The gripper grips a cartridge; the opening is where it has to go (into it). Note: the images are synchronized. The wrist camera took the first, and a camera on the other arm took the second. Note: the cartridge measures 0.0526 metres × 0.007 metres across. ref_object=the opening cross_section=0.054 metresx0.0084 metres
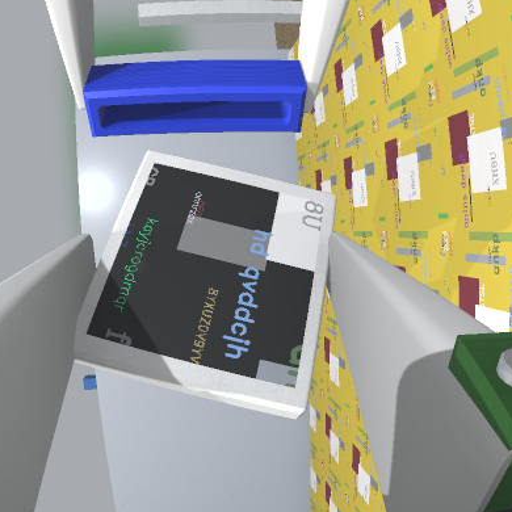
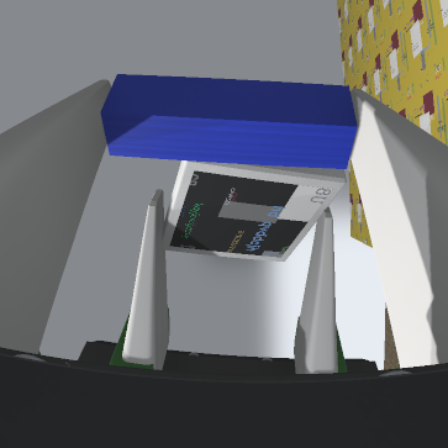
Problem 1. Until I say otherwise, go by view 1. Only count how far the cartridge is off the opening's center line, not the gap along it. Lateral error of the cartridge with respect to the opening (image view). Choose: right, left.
Right

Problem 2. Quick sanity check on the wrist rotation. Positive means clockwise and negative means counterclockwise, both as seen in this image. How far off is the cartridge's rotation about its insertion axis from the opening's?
6°

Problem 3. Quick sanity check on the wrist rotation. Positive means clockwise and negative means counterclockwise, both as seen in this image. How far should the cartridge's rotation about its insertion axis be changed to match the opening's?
-6°

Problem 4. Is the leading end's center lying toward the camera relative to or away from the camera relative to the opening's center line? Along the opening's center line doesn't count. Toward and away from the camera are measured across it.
Away

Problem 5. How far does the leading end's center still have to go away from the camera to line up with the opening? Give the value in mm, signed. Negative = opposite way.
-10.1

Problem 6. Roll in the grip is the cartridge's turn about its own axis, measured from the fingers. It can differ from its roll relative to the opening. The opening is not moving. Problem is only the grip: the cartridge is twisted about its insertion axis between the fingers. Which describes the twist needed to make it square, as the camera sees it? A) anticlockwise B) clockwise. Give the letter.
A

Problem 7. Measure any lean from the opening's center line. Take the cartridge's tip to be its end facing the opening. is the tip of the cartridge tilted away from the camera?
no
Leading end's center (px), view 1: (241, 177)
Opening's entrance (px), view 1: (194, 113)
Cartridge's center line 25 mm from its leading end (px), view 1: (220, 252)
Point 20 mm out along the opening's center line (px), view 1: (193, 160)
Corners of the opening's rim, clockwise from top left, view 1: (96, 106), (292, 101), (289, 125), (101, 129)
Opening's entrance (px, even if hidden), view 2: (228, 144)
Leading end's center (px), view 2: (270, 162)
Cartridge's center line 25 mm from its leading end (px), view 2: (247, 205)
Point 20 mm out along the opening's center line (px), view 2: (227, 192)
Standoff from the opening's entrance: 15.9 mm
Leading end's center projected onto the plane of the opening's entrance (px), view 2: (274, 123)
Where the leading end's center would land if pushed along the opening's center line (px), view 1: (238, 140)

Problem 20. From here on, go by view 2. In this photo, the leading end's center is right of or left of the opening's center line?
Right

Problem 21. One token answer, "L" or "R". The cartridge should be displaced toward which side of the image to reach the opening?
L

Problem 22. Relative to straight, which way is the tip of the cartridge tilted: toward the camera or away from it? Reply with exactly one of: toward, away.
toward
